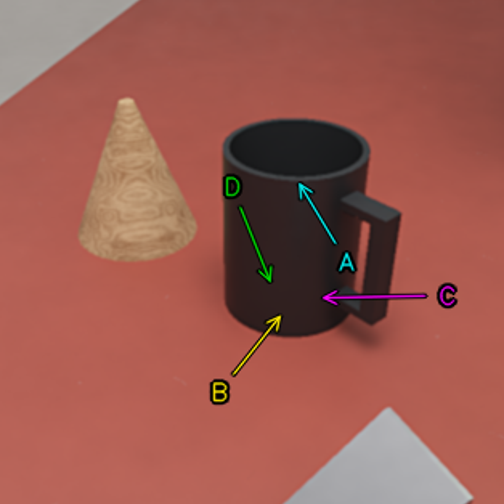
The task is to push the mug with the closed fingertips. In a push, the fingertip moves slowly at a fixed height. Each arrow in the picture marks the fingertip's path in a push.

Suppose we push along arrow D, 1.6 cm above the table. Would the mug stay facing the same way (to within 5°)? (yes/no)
no
